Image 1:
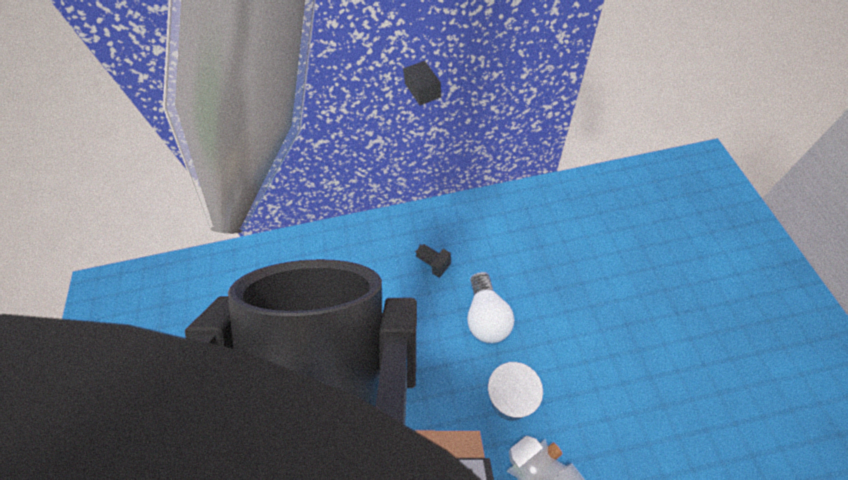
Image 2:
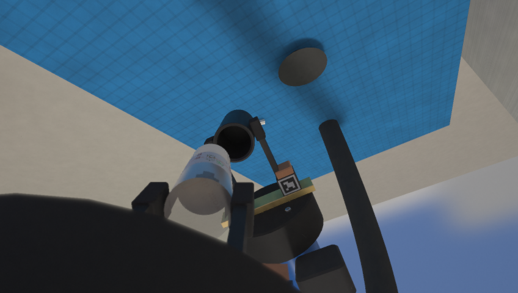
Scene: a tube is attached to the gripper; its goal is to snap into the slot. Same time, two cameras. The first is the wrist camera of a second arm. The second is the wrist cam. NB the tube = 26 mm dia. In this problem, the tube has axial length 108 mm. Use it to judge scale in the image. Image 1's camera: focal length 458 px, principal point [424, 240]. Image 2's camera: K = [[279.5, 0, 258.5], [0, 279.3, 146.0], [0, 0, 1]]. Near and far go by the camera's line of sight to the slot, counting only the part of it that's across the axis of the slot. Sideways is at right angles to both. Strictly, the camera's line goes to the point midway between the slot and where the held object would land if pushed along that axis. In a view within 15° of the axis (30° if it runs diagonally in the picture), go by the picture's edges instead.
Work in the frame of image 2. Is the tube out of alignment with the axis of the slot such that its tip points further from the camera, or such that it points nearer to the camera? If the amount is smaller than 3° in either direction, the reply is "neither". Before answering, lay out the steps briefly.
If it were straight, the tube would be seen about 21° from end-on
It's seen about 11° from end-on
Its back end leans 21 - 11 = 10° nearer to the camera, so its tip points further from the camera
=> further

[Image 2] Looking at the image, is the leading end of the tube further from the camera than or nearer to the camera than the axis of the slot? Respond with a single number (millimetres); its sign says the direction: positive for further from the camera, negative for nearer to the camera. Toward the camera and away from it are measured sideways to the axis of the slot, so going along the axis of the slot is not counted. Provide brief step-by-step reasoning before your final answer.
Image 2: tip at [212, 156], slot at [233, 143]
Image 1: tip at [226, 230], slot at [307, 282]
Let g be the gap along the axis, d the offset away from image 2's camera, and s the offset to the right in image 2
s ≈ -11.9 mm
In image 2 it looks 13.8 mm out along the axis: 0.29 g + 0.95 d + 0.09 s = 13.8
In image 1 it looks 12.5 mm out along the axis: 0.93 g - 0.18 d - 0.31 s = 12.5
Solving: g = 11.8 mm, d = 12.0 mm
=> 12.0

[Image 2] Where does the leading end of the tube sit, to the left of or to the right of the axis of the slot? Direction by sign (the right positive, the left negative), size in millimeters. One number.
-11.9

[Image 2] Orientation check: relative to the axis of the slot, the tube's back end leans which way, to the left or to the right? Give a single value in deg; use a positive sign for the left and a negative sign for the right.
-3

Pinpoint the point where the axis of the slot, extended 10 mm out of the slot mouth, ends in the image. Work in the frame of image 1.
[305, 238]

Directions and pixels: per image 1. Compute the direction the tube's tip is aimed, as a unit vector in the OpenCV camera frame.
[-0.17, 0.97, 0.20]

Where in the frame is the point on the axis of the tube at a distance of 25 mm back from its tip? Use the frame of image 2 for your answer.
[210, 163]

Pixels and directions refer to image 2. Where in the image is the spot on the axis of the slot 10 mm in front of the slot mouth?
[232, 146]

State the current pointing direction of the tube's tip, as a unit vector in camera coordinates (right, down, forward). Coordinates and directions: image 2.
[-0.12, -0.16, 0.98]

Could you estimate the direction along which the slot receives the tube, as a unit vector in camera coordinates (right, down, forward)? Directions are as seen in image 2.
[-0.01, -0.29, 0.96]

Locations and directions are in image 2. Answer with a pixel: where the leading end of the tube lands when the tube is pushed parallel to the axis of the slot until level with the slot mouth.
[214, 151]

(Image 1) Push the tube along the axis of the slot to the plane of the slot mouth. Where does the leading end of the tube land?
[231, 280]
